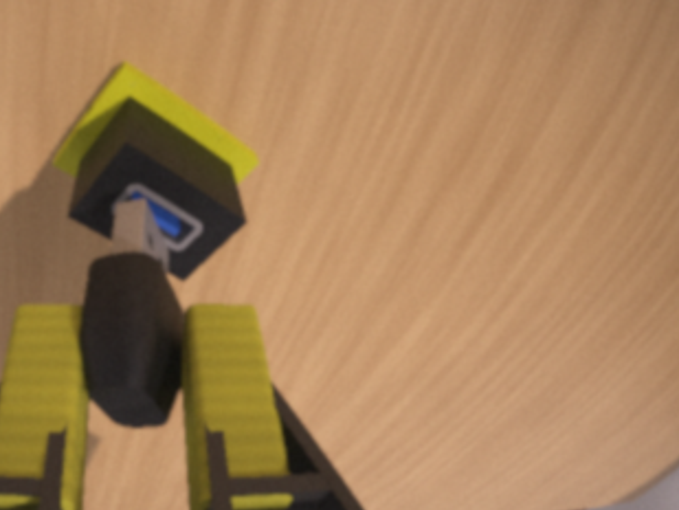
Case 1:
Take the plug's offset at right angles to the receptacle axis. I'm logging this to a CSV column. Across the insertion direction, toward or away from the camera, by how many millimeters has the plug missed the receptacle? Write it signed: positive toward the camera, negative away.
1.4
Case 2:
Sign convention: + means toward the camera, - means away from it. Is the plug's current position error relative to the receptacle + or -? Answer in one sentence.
The error is +.
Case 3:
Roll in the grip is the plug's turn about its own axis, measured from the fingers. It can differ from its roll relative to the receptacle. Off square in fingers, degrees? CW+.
-19°
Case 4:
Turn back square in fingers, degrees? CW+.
+19°
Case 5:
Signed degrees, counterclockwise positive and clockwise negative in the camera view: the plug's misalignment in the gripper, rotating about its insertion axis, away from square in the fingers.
19°
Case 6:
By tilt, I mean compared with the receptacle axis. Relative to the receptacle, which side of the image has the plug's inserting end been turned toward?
Right
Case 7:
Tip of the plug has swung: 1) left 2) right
2
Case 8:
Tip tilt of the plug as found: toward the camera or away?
As found, the tip is tilted 12° toward the camera.
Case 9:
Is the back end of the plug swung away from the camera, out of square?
Yes
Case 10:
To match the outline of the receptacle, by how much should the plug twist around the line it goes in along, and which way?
Anticlockwise, 36°.
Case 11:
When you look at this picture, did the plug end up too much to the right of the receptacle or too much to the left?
left
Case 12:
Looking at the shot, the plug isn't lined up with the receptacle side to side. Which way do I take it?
Right
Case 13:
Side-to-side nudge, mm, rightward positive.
2.2 mm
